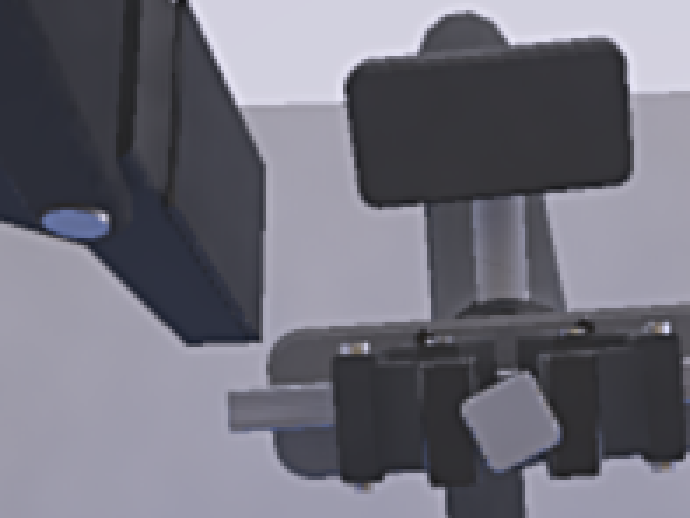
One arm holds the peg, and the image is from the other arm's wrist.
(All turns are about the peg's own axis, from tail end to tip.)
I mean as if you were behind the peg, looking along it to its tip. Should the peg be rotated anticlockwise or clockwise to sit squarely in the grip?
anticlockwise
